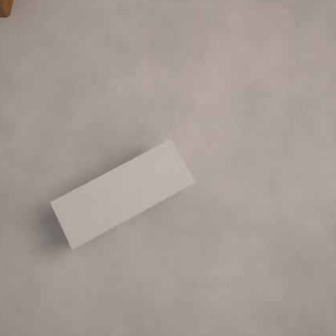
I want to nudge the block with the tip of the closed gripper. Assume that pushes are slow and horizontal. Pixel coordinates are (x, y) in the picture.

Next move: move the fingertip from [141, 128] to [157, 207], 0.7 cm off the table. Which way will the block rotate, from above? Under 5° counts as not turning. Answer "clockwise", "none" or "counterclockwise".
clockwise
